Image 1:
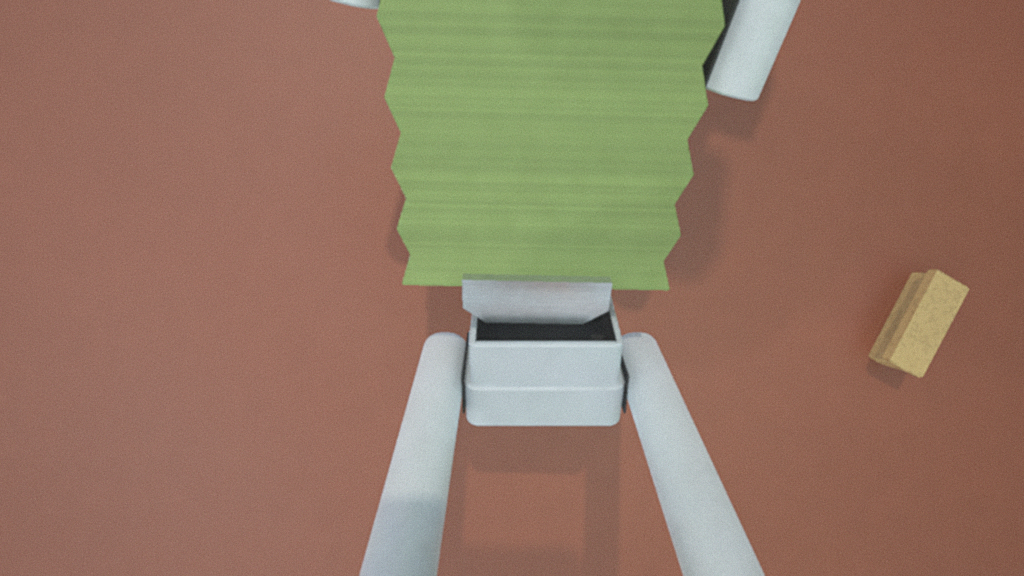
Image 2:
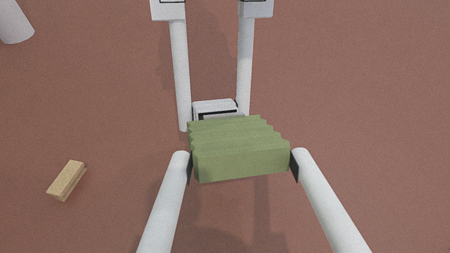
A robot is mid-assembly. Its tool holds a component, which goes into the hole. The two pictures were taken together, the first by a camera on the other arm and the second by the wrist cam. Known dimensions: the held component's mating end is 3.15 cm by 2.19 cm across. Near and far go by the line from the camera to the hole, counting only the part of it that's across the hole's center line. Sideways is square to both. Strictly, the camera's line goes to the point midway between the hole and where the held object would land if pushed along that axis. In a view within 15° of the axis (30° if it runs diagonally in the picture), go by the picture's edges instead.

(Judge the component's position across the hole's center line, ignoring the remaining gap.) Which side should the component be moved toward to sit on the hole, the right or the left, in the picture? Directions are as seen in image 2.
left
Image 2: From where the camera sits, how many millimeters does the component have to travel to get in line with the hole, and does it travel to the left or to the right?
3 mm, to the left
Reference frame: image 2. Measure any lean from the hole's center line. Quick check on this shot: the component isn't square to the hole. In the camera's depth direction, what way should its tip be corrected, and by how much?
Toward the camera, 2°
